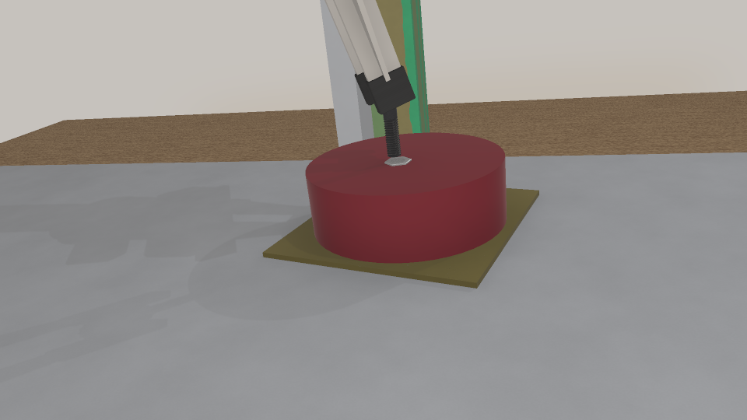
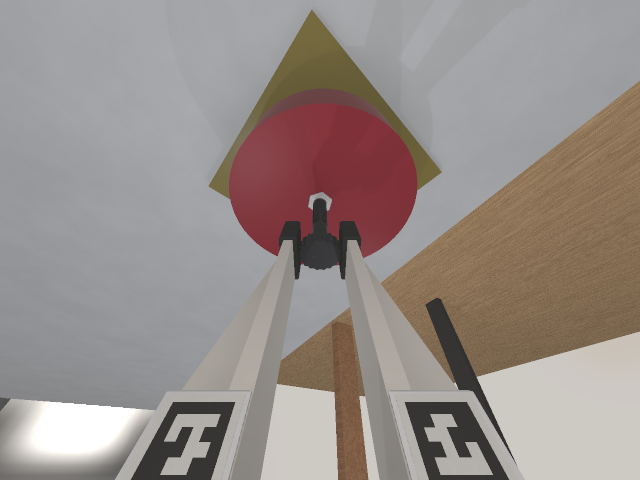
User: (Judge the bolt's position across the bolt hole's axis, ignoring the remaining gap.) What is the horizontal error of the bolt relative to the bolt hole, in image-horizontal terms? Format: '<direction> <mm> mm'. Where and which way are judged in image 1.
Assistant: left 2.1 mm
